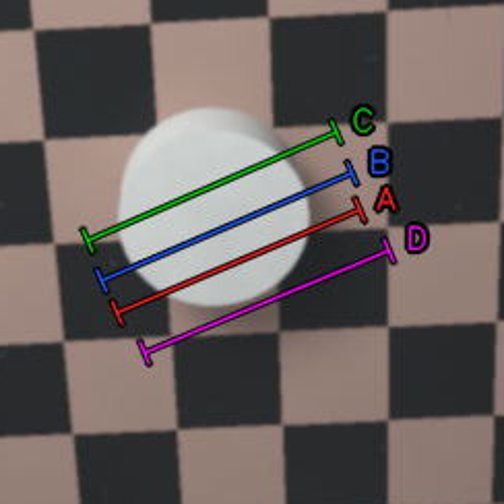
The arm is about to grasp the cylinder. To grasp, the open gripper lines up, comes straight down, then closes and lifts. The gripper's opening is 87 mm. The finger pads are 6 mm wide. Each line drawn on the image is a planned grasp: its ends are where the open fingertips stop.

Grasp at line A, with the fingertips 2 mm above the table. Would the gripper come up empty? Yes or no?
Yes
